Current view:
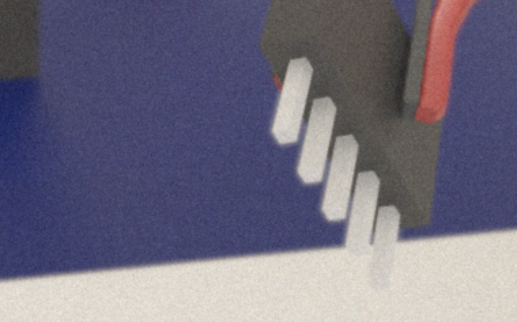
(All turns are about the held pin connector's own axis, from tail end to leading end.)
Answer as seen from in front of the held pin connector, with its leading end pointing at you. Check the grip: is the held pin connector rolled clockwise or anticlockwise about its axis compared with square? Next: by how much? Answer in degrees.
30 degrees anticlockwise
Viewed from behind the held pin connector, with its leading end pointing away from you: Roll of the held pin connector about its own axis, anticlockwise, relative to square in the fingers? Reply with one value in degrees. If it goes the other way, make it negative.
-30
